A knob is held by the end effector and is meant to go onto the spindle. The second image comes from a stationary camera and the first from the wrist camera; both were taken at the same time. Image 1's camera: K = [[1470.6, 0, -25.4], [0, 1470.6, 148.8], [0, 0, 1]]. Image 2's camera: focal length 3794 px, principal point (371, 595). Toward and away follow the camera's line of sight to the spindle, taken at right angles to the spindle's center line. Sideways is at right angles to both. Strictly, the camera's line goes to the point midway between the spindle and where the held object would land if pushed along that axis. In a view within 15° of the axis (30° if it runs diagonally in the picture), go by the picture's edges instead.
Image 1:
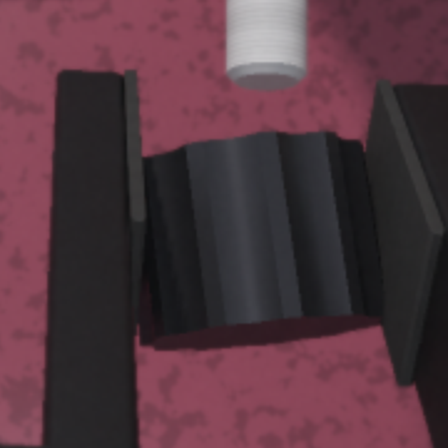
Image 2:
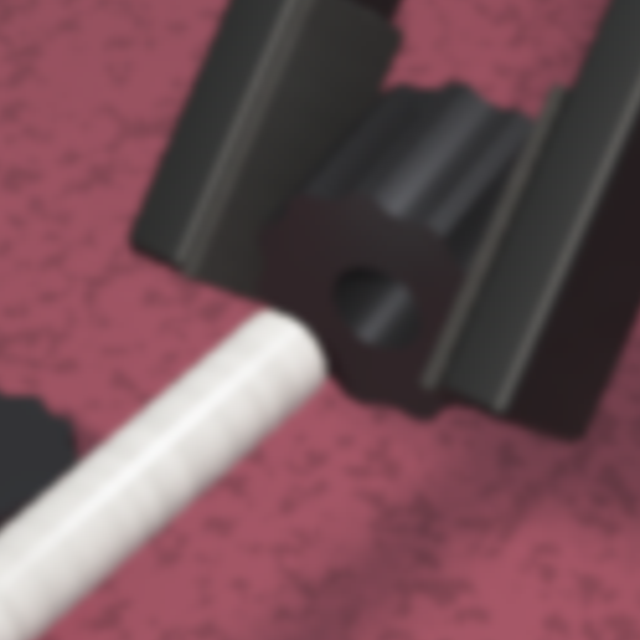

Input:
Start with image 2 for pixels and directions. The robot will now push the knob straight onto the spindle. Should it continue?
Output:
No. Swing the knob's tail end 7 degrees down in the image and 4 degrees closer to the camera, pivoting on its leading end. Move the knob 1.8 mm up in the image and 1.2 mm farther from the camera. Then slide it straight on.
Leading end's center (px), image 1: (239, 162)
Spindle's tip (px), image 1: (266, 82)
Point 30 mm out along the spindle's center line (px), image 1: (263, 427)
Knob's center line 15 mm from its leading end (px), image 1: (263, 333)
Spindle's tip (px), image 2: (291, 349)
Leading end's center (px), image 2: (376, 308)
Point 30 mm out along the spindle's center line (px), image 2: (529, 143)
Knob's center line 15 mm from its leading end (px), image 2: (471, 194)
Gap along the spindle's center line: 7.3 mm
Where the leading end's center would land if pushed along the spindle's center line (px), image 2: (316, 361)
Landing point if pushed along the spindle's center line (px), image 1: (240, 81)
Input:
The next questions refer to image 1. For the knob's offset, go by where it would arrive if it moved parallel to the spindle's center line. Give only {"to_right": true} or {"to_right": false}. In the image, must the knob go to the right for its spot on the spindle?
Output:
{"to_right": true}
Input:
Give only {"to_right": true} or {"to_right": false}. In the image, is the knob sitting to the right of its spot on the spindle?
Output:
{"to_right": false}
